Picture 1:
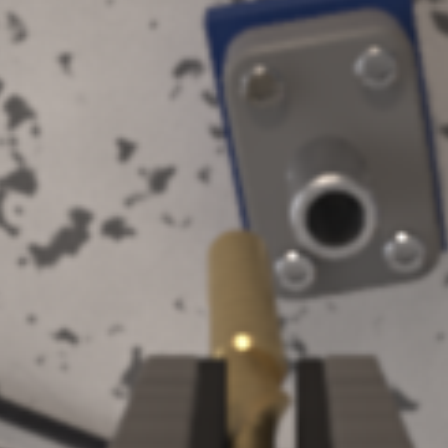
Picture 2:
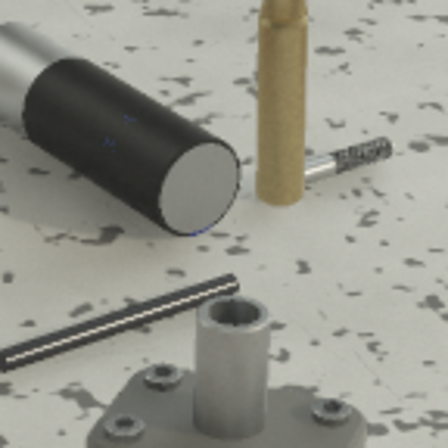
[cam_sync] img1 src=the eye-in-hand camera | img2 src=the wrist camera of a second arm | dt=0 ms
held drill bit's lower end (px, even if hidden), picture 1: (237, 256)
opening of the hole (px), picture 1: (335, 219)
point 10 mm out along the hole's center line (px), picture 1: (340, 247)
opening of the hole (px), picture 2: (233, 312)
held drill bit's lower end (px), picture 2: (279, 197)
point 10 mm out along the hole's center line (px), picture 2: (236, 252)
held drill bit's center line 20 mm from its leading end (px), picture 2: (282, 76)
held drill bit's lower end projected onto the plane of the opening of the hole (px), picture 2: (275, 280)
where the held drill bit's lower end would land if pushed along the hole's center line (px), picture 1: (239, 215)
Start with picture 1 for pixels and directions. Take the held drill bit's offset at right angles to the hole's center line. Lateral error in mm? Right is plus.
-11.9 mm
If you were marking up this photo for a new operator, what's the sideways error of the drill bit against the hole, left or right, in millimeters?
Left, 11.9 mm
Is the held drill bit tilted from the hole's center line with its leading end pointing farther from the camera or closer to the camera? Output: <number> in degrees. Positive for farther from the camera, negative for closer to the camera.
0
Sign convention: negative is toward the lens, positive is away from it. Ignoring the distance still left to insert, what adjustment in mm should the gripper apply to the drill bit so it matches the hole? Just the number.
1.3
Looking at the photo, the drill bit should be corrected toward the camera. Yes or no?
No
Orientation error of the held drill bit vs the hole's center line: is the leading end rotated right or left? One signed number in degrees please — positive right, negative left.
-3
